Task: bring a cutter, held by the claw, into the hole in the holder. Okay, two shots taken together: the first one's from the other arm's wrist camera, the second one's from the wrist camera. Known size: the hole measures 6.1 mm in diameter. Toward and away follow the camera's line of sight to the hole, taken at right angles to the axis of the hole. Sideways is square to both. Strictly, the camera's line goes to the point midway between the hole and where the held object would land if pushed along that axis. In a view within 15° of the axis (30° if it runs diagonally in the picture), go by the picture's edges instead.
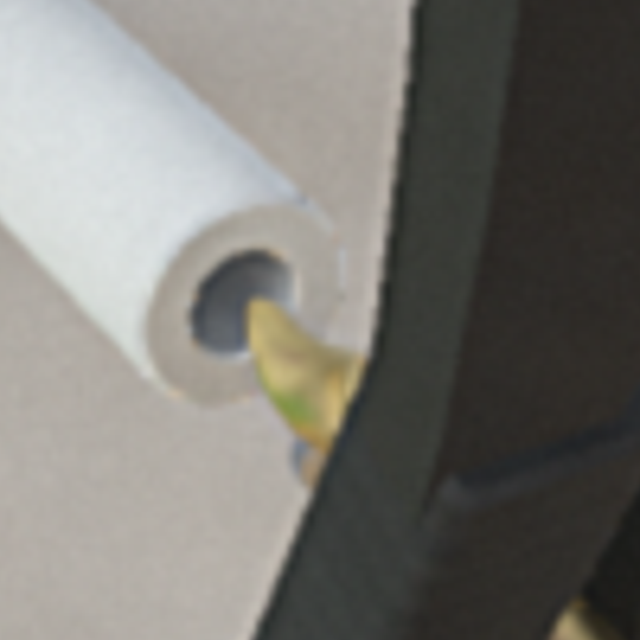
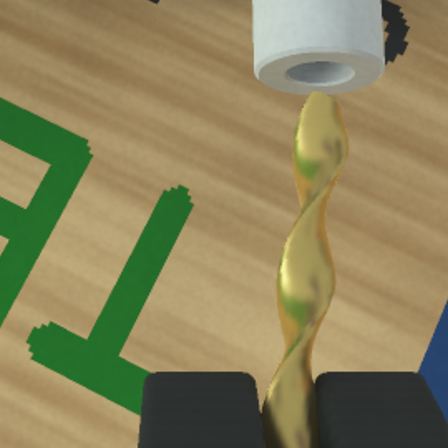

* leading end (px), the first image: (279, 335)
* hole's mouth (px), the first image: (244, 304)
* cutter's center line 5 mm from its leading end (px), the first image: (313, 375)
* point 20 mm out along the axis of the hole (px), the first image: (447, 504)
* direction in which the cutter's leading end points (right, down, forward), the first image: [-0.38, -0.42, 0.82]
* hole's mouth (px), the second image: (319, 74)
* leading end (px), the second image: (325, 104)
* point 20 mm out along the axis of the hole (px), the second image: (328, 288)
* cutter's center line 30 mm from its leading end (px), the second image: (290, 427)
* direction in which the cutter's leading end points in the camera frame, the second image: [0.15, -0.81, 0.56]
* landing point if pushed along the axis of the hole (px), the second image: (324, 76)
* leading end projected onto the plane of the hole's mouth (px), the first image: (253, 309)
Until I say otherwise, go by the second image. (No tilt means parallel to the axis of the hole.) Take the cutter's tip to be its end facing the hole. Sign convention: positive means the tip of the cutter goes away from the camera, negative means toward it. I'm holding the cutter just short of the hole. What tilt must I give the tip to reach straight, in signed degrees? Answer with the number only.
-9
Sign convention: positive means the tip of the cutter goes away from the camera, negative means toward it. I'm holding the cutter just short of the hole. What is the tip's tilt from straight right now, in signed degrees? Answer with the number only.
9
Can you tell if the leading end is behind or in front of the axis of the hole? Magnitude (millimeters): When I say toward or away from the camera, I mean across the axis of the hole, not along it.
behind, 0.5 mm
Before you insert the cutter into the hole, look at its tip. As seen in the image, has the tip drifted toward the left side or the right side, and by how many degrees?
The right side, 8 degrees
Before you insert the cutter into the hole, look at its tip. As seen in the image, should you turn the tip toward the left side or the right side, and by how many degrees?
The left side, 8 degrees
